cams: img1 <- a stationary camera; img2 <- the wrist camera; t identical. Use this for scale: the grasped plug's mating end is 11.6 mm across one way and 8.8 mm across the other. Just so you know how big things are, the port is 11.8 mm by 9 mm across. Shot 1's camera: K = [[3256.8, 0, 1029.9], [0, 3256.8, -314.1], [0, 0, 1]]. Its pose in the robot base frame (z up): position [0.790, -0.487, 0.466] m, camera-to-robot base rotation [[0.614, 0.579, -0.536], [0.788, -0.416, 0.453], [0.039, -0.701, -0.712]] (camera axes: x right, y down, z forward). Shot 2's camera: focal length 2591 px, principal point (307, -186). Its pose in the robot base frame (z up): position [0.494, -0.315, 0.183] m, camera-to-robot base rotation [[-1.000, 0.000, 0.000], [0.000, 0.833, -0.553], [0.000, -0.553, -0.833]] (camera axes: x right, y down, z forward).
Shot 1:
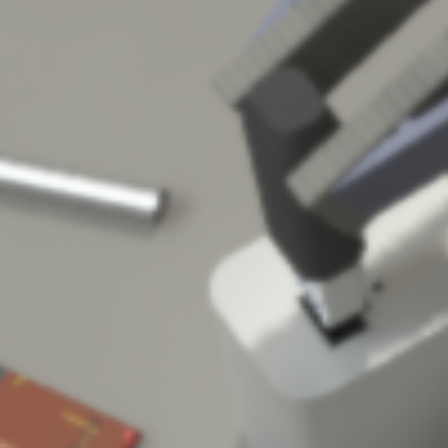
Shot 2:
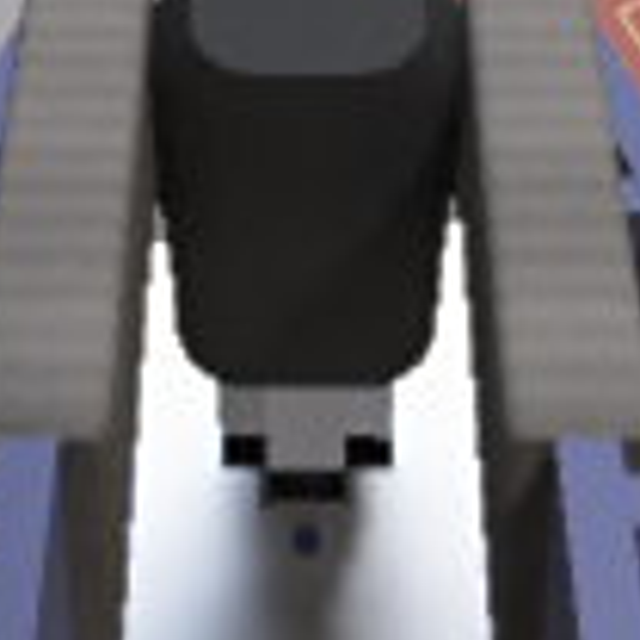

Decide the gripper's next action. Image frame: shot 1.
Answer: It's lined up and straight, so push it straight in.
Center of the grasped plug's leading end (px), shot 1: (329, 293)
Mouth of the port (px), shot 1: (332, 313)
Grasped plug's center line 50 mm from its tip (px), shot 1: (288, 106)
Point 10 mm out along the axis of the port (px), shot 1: (325, 278)
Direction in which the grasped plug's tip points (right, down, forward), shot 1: [-0.03, 0.70, 0.71]
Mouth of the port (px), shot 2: (306, 419)
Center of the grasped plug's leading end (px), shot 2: (305, 389)
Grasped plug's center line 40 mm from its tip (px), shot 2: (307, 107)
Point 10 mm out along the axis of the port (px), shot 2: (306, 363)
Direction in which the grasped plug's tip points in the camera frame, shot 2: [0.00, 0.56, 0.83]
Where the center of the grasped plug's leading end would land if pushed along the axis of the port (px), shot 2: (305, 420)
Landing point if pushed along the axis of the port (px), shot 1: (333, 313)
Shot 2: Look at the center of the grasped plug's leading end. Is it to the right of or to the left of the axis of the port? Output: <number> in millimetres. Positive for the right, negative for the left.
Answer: 0
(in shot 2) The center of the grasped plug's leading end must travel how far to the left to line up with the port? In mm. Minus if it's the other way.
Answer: 0
